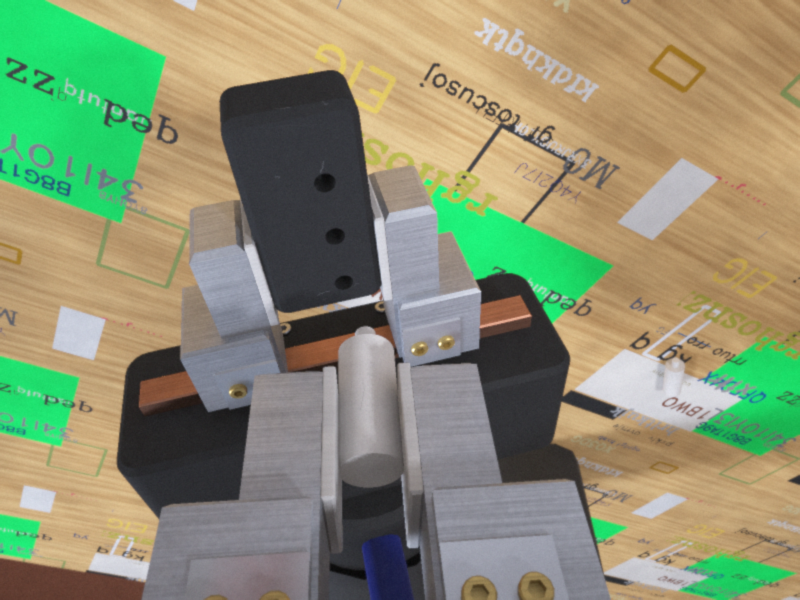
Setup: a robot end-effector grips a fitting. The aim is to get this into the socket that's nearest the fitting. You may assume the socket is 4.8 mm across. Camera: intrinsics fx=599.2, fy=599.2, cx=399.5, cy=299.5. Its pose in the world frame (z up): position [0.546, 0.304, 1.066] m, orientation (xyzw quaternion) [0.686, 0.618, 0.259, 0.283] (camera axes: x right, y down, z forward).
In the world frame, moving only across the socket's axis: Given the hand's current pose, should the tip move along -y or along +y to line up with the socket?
-y

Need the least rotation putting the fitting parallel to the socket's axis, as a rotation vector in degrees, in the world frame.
[-9, 0, 0]

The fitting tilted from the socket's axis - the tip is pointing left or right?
right

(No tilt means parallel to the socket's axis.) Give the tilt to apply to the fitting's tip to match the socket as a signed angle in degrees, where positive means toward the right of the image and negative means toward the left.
-9°

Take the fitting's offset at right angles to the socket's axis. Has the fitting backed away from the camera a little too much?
No

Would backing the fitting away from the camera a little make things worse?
No

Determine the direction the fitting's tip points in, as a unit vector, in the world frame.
[0.01, -0.07, -1.00]

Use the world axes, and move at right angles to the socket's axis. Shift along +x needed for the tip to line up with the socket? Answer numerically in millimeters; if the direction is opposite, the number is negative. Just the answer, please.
2.5

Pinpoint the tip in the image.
[365, 333]

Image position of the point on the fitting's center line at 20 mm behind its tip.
[368, 405]

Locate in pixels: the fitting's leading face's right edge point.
[375, 331]

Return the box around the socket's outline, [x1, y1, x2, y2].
[334, 275, 353, 289]

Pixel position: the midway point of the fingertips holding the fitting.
[368, 396]

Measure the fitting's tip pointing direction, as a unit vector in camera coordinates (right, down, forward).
[-0.07, -0.70, 0.71]

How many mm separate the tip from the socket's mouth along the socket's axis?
21.1 mm

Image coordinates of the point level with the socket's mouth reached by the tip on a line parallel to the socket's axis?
[349, 273]

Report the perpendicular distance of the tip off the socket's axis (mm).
3.1
